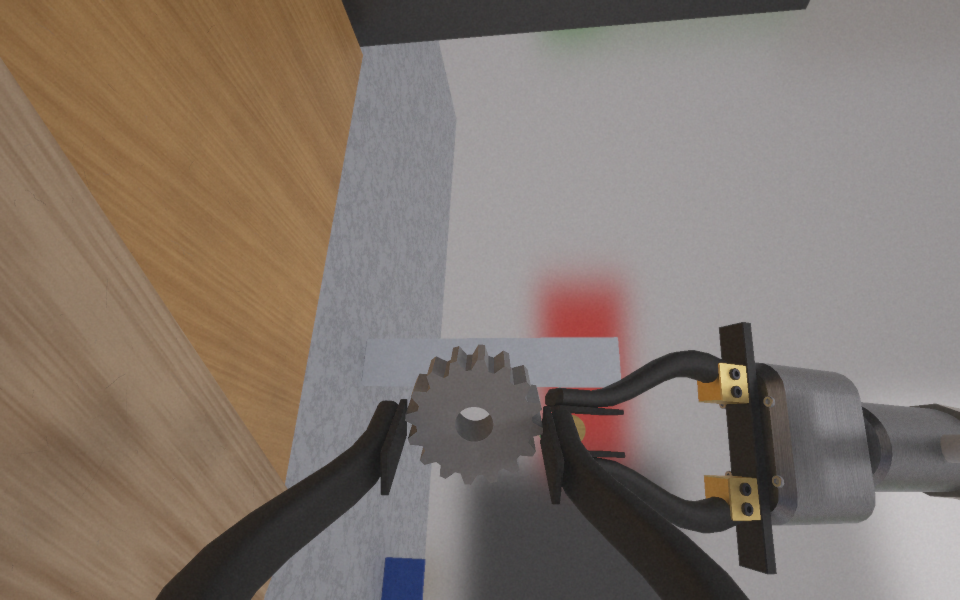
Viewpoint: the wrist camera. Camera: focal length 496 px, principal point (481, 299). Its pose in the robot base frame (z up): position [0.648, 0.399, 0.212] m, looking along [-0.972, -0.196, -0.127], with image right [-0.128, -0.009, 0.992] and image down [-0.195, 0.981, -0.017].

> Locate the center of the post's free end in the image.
(570, 429)
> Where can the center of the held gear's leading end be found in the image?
(475, 404)
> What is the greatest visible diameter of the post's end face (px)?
31 px
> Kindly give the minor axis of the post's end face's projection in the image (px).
29 px
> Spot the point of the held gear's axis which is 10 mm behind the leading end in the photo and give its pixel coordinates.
(474, 419)
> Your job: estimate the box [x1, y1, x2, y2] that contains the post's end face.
[555, 414, 585, 445]
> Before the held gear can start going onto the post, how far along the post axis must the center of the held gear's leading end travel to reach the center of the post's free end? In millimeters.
Unclear when looking along the axis: about 2 to 21 mm. A look from the side would settle it.
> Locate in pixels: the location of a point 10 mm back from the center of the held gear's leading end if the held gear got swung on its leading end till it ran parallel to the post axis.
(473, 402)
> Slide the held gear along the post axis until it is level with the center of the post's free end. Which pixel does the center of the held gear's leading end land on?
(477, 406)
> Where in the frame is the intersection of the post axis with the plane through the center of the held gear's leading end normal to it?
(574, 429)
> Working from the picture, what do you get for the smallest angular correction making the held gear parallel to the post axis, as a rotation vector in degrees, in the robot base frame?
[2, 3, -30]
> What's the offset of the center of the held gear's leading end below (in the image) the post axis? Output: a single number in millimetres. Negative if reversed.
-8.0
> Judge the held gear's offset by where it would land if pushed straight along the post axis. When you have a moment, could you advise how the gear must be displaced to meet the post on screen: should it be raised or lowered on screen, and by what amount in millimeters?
Lowered, 8.0 mm
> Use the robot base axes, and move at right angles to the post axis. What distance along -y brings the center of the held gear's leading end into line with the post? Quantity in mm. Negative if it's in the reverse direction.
-7.6
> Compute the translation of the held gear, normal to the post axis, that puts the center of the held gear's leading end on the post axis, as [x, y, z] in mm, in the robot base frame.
[-1.7, 7.6, 32.5]
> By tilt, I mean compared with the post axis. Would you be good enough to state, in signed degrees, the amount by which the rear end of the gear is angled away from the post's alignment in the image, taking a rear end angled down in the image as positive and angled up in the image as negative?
+30°
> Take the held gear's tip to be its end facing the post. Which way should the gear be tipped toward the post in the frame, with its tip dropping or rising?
dropping
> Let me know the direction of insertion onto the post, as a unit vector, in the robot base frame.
[-0.99, 0.07, -0.07]
